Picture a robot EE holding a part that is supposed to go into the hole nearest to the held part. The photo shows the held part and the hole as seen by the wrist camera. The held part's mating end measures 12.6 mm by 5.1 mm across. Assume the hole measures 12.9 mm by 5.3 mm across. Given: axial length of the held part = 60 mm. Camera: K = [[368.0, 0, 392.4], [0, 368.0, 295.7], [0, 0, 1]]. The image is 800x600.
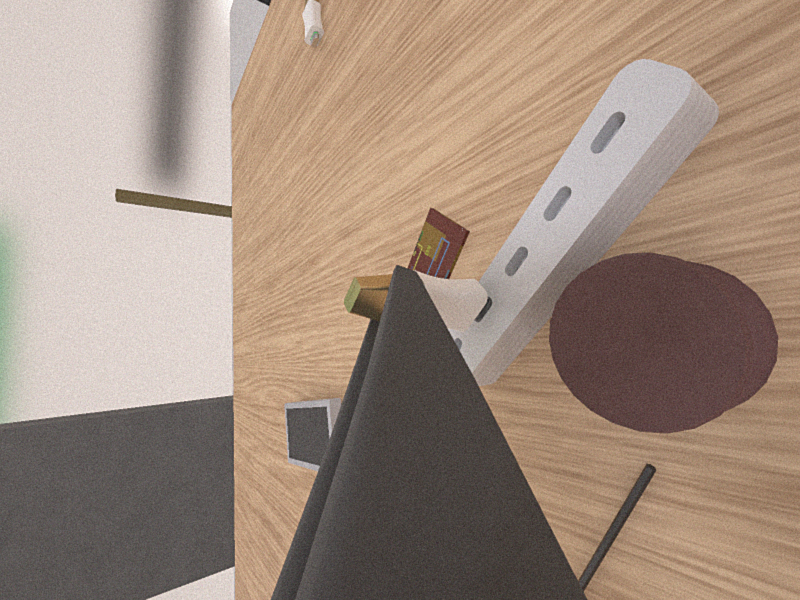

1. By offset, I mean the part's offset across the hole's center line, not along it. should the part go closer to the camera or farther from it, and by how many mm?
closer to the camera, 1.1 mm
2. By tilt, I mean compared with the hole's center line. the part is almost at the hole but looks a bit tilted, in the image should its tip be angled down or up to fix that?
its tip should be angled up.
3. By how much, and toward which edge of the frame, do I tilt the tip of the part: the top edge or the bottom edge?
3.2° toward the top edge
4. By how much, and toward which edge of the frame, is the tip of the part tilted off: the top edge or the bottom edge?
3.2° toward the bottom edge
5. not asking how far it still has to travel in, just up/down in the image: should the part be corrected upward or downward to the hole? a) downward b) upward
a
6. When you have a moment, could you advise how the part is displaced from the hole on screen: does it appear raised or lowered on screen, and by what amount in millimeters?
Raised, 1.1 mm
